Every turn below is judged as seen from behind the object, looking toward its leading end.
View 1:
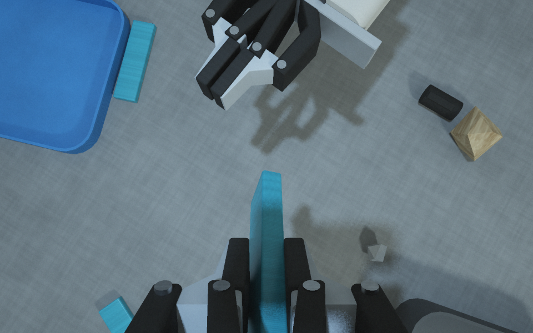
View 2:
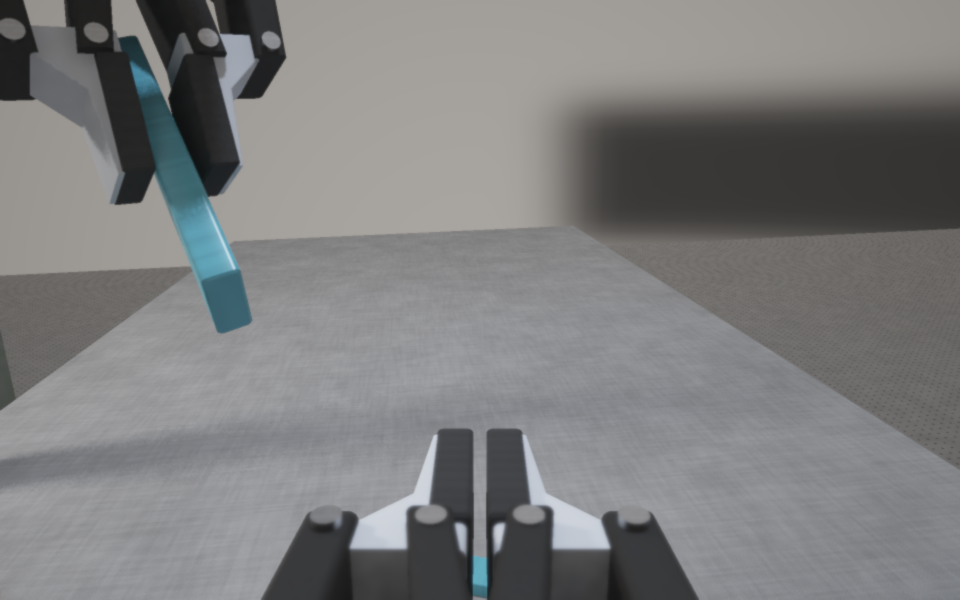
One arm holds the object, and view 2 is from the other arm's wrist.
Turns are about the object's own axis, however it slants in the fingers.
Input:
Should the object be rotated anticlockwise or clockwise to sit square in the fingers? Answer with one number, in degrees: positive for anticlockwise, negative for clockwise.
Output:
15
